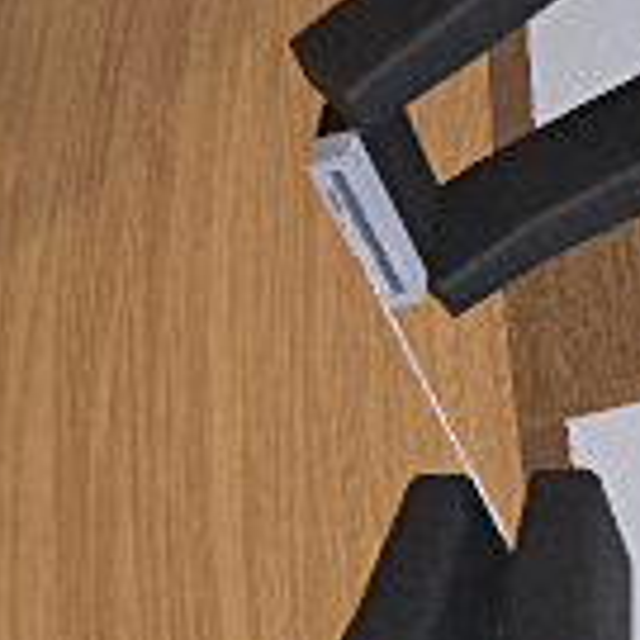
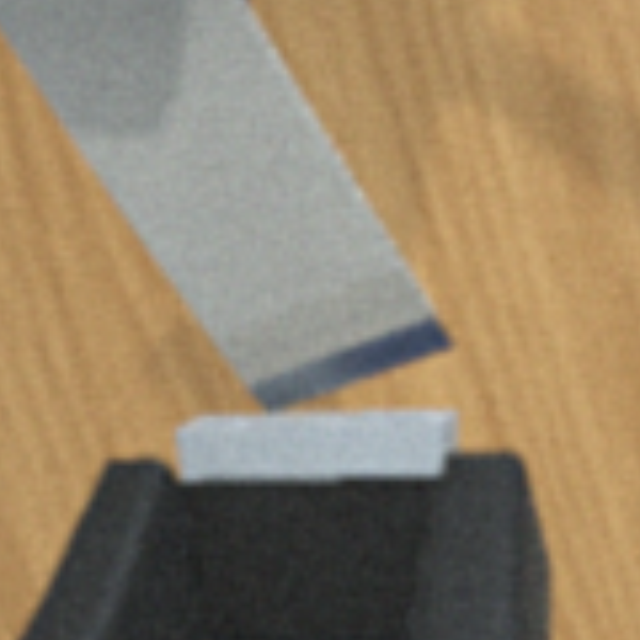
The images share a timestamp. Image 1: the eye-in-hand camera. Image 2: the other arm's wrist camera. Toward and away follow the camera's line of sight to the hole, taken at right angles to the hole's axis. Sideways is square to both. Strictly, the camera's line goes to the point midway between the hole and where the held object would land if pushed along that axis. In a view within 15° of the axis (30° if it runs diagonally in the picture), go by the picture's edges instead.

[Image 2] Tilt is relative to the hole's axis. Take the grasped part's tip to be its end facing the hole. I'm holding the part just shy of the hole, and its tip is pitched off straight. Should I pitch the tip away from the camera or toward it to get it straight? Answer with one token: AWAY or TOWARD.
TOWARD
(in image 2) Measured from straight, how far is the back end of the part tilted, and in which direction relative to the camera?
16°, toward the camera
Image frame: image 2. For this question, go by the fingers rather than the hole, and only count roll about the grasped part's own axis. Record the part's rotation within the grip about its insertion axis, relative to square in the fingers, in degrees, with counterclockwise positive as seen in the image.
-17°
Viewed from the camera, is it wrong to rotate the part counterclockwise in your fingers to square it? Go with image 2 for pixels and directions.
No
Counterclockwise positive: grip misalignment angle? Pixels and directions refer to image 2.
-17°
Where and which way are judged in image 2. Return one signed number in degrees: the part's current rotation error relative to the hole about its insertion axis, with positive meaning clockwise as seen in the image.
8
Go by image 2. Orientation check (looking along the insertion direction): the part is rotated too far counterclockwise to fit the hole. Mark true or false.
False
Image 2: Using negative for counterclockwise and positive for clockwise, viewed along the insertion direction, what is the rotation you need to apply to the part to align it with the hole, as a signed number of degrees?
-8°
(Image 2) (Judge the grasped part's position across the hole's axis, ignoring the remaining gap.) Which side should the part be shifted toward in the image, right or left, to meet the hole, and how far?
Left, 4.7 mm
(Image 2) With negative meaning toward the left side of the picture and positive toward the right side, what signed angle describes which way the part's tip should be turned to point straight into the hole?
-28°
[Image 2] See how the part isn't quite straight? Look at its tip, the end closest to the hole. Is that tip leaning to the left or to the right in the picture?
Right
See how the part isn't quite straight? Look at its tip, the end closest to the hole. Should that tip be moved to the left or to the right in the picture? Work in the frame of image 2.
Left
